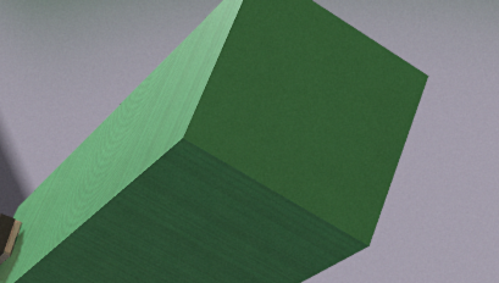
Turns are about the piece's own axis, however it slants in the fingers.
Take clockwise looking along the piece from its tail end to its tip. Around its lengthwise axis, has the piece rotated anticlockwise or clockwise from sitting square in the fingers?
Anticlockwise
